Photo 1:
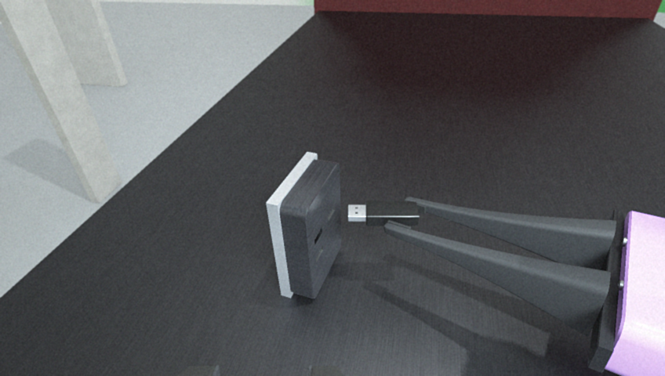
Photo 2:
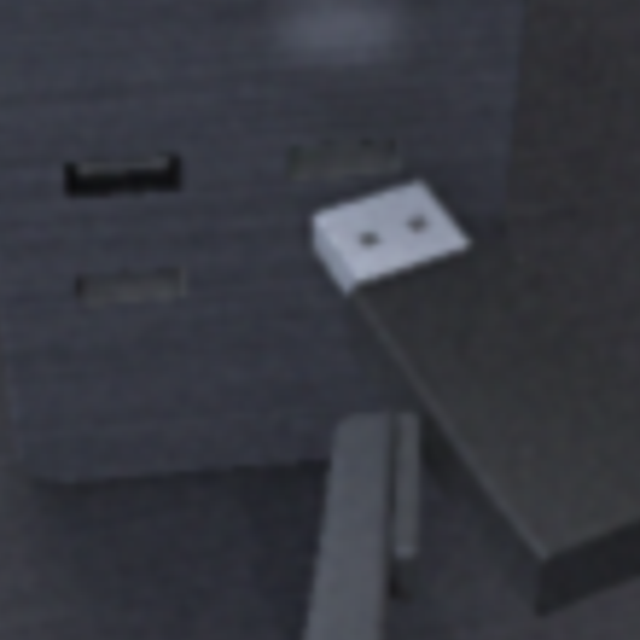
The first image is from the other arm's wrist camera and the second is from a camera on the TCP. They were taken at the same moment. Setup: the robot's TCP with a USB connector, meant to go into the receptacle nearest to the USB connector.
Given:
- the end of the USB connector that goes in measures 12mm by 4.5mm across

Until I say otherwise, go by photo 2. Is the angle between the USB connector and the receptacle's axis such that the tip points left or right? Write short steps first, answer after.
Tip at (366, 213)
30 mm back along its center line: (520, 421)
If it were straight, that would be at (423, 445)
The difference has a component of 100.6 px right
At about 11.35 px/mm, that's 100.6 / 11.35 = 8.9 mm
Its rear end leans asin(8.9 / 30) = 17° that way, so its tip points left
Answer: Left
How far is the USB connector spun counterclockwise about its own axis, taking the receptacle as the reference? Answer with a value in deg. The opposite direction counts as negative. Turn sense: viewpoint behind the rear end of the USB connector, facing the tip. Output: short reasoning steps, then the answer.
Across its tip, its midline runs from (313, 230) to (419, 197)
Matched to the receptacle, that would run from (313, 230) to (419, 197)
So it's rolled about 0°
Answer: 0
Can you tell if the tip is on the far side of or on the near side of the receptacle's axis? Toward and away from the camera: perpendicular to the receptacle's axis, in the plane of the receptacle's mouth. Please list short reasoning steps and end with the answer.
Photo 2: tip at (366, 213), receptacle at (344, 159)
Photo 1: tip at (348, 212), receptacle at (331, 213)
Let g be the gap along the axis, d the offset away from photo 2's camera, and s the offset to the right in photo 2
s ≈ 0.9 mm
In photo 2 it looks 5.9 mm out along the axis: 0.67 g + 0.74 d = 5.9
In photo 1 it looks 10.9 mm out along the axis: 0.96 g + 0.23 d + 0.17 s = 10.9
Solving: g = 11.9 mm, d = -2.8 mm
Answer: Near side
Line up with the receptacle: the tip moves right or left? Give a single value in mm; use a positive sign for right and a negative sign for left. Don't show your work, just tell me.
-0.9
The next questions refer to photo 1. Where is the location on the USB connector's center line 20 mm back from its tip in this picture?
(378, 213)
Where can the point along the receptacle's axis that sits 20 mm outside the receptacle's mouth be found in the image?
(359, 219)
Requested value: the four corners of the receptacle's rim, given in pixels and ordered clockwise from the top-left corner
(334, 204), (334, 210), (328, 221), (328, 215)
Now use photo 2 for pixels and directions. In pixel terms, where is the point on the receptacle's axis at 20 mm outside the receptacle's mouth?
(376, 291)
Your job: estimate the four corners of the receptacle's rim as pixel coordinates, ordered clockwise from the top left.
(288, 146), (401, 137), (399, 171), (288, 180)
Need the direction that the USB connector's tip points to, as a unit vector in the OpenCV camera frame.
[-0.40, -0.52, 0.75]
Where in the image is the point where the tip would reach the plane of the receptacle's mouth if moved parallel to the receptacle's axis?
(348, 137)
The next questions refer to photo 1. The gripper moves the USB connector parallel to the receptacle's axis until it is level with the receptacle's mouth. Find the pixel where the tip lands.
(331, 209)
